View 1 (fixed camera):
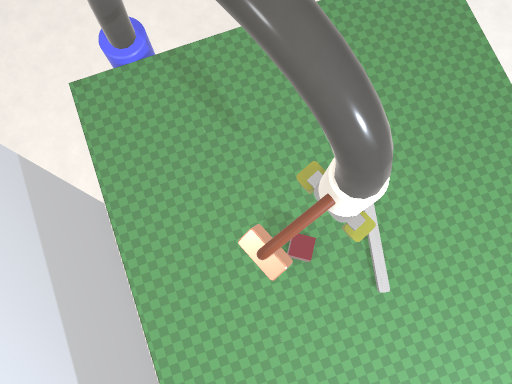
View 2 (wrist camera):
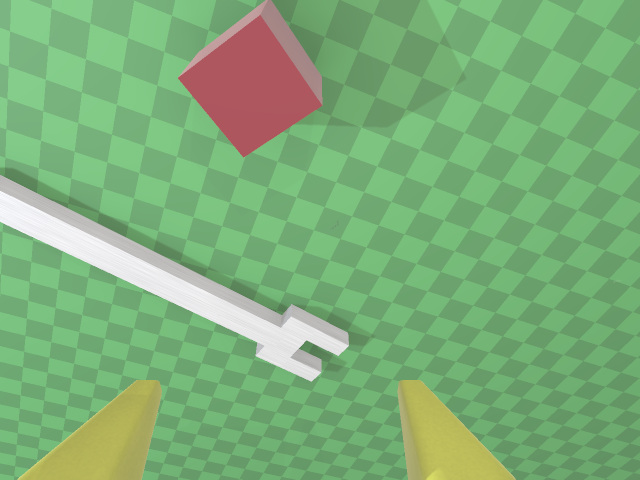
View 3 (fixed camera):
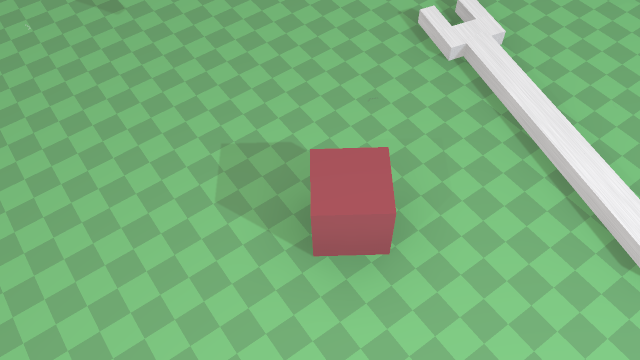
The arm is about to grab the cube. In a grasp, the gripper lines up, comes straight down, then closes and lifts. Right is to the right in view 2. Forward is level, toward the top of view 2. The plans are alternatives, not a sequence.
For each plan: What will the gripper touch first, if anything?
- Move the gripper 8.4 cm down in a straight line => Nothing
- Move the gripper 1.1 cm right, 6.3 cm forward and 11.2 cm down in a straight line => The cube
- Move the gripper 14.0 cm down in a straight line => The table
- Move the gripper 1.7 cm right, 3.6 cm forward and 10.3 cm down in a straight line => The cube
